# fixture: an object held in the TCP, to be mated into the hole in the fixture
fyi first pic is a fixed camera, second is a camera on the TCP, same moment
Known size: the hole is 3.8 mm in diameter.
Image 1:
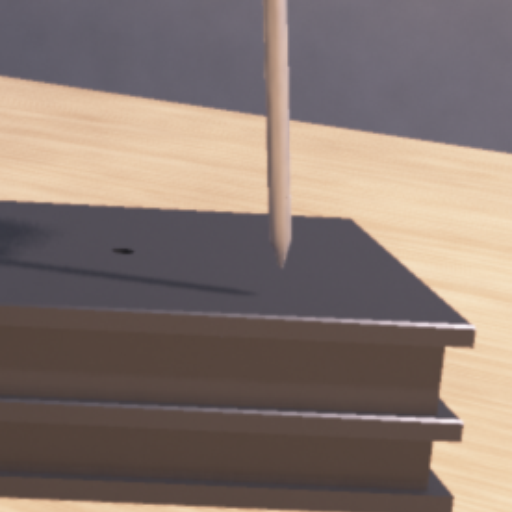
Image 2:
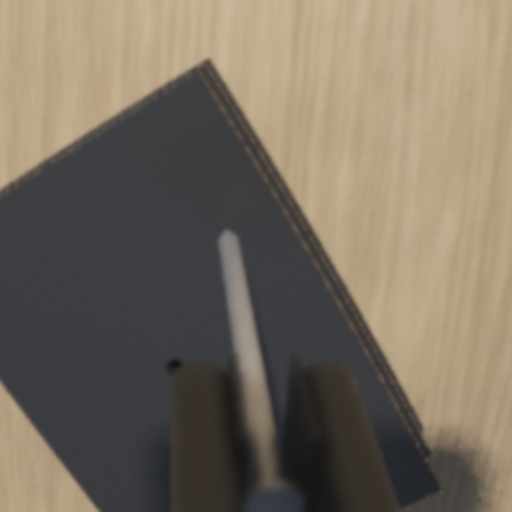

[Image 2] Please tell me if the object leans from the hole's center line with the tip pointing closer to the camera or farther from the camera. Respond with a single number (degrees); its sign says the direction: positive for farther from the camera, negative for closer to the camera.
-4
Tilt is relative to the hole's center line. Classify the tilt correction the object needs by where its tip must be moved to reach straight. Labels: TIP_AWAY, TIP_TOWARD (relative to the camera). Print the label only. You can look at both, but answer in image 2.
TIP_AWAY
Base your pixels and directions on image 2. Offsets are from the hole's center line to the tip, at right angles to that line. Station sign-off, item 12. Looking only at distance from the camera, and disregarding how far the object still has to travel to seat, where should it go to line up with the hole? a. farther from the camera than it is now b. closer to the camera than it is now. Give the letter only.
a
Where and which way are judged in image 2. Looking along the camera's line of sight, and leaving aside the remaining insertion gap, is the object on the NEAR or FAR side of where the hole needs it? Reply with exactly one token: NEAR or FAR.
NEAR
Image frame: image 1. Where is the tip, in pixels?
[281, 268]
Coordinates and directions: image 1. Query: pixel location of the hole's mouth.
[122, 251]
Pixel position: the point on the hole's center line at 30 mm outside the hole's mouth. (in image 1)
[137, 71]
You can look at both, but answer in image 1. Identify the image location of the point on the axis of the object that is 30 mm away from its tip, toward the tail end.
[276, 75]
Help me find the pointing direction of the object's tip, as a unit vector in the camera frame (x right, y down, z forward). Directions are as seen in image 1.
[0.08, 0.96, 0.27]
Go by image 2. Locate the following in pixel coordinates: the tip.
[226, 230]
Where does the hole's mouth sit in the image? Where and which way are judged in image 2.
[175, 367]
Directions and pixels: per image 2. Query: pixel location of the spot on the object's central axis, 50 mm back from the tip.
[251, 375]
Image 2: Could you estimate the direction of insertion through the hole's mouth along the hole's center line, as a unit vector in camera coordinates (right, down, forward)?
[0.12, -0.41, 0.90]
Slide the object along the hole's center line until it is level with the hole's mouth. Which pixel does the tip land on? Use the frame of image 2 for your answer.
[227, 223]
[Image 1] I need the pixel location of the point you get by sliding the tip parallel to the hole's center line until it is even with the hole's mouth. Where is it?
[277, 298]
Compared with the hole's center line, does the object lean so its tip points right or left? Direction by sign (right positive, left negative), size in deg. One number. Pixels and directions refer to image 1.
7
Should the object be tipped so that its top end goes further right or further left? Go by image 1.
right
